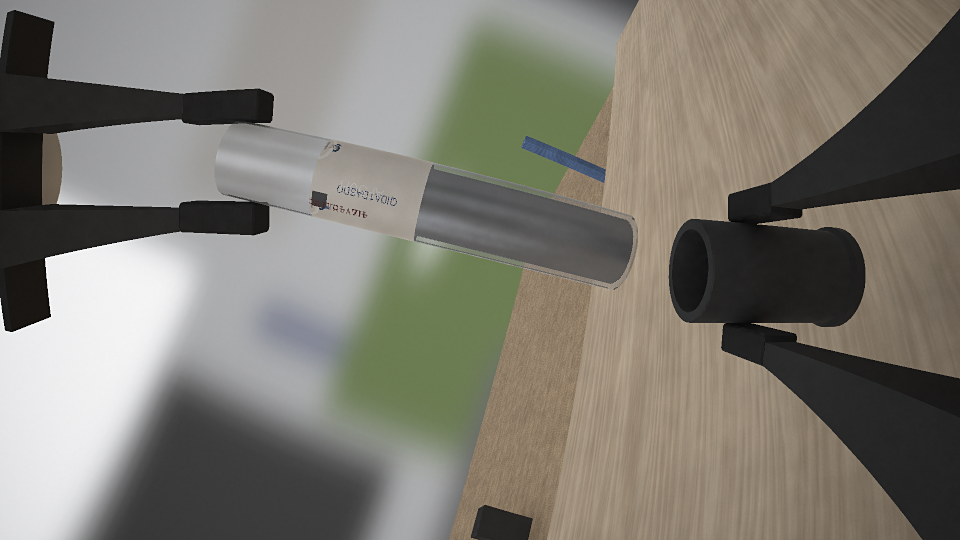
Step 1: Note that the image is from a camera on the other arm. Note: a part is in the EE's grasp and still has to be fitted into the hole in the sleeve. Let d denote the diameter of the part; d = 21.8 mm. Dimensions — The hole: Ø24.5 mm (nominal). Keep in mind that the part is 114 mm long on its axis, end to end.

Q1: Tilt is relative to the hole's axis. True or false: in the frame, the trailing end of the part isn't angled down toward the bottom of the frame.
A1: True
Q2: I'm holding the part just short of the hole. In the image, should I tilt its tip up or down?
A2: Up
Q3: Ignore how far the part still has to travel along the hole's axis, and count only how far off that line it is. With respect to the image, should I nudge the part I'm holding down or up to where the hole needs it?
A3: down
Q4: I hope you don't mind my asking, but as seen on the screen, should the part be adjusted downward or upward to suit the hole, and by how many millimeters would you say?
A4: Downward, 4.1 mm
